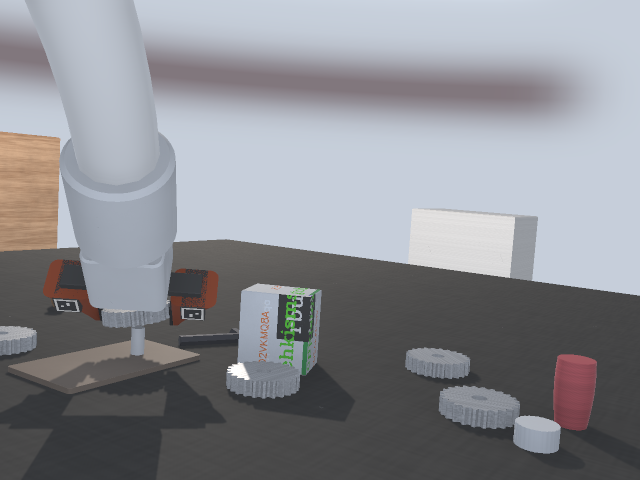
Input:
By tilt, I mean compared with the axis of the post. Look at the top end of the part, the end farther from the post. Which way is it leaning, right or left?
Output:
Left
